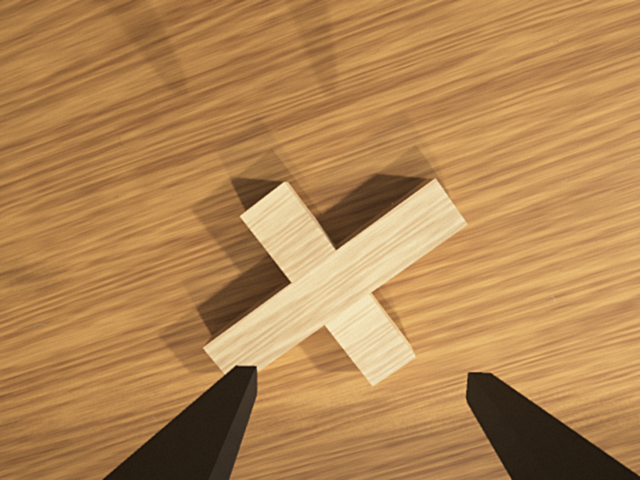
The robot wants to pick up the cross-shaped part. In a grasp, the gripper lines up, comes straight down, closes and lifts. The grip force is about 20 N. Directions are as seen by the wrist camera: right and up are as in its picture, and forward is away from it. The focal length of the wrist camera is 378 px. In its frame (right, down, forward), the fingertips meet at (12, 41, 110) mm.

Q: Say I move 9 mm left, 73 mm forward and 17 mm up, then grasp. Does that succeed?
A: No

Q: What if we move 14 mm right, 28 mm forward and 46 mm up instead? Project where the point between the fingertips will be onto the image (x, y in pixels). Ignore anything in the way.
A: (390, 229)

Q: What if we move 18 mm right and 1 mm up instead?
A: (424, 376)

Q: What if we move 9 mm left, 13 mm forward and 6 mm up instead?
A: (328, 347)
